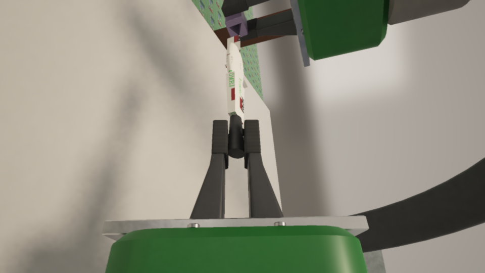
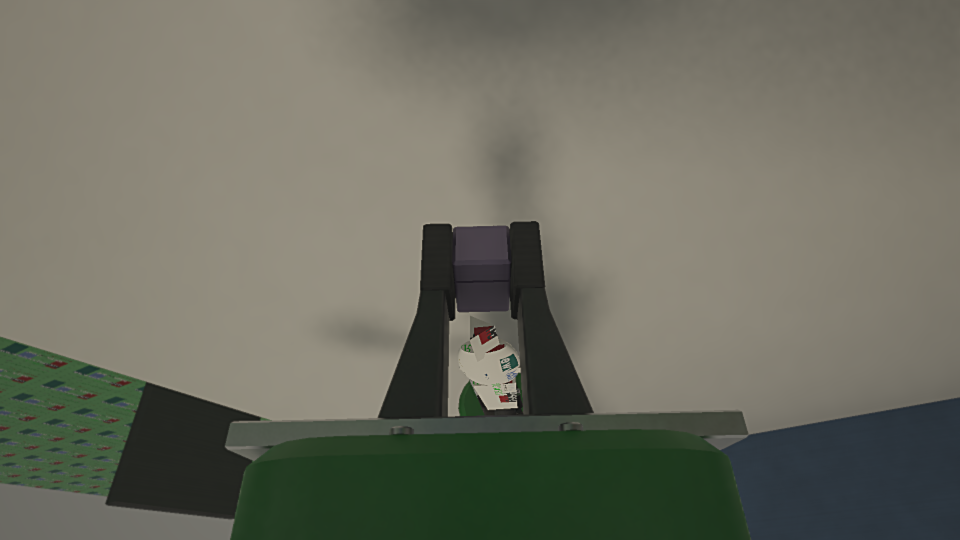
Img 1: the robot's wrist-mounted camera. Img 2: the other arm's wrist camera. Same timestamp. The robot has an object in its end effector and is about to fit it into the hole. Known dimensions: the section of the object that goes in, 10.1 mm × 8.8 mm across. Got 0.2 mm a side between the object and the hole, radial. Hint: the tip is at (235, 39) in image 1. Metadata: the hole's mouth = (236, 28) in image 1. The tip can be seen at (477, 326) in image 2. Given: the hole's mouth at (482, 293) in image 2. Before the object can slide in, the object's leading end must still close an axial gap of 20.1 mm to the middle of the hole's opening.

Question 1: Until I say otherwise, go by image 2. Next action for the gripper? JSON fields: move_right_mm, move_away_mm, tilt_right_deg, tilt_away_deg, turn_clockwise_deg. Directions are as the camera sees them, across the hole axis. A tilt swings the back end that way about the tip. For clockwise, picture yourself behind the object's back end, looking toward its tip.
{"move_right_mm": 1.9, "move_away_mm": -0.5, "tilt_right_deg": -8, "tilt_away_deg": -3, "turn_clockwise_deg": 0}
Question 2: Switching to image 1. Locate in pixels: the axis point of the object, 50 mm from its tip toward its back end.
(235, 88)
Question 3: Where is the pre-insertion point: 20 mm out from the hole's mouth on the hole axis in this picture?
(236, 41)
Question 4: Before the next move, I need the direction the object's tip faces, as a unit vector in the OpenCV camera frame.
[-0.02, -0.85, 0.53]
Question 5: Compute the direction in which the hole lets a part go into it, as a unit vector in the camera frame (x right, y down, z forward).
[-0.02, -0.76, 0.65]
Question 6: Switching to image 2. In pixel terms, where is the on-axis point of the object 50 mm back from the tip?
(496, 383)
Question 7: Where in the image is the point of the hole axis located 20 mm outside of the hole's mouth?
(483, 327)
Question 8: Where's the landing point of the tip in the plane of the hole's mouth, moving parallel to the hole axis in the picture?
(476, 292)
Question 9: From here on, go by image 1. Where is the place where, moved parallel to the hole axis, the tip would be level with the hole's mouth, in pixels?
(235, 26)
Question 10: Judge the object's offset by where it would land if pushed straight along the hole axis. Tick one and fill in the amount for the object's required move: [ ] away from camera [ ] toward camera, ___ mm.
Away from camera, 2 mm
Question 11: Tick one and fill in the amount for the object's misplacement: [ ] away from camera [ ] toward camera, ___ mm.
Toward camera, 2 mm
